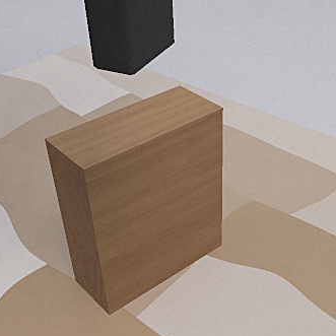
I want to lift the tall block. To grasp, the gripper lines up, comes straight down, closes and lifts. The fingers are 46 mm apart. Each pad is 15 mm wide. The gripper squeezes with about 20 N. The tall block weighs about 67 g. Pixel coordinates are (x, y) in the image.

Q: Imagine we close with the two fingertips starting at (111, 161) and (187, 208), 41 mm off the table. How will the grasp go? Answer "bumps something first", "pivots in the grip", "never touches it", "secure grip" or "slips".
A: secure grip
